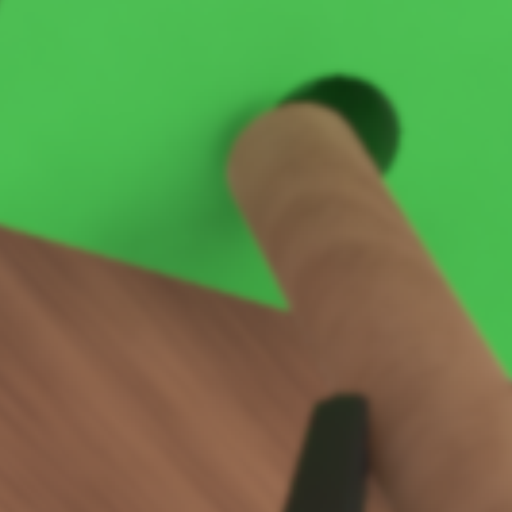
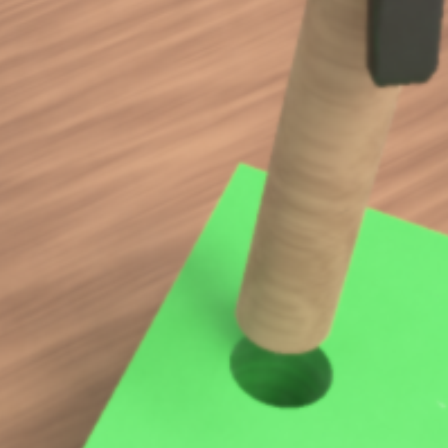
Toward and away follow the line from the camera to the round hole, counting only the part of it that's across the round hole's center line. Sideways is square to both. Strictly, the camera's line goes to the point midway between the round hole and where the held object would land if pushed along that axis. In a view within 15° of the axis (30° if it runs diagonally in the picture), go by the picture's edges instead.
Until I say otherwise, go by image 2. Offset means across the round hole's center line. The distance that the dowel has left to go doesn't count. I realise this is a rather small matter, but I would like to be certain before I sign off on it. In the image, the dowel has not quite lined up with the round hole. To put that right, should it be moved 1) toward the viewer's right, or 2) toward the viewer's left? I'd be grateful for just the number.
1

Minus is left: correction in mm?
2 mm

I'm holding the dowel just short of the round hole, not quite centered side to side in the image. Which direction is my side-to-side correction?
Rightward.

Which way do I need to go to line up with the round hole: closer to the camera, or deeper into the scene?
Closer to the camera.

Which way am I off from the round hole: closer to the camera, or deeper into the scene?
Deeper into the scene.

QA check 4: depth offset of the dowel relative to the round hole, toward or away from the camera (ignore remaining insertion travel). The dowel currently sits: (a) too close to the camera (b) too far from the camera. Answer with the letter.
b
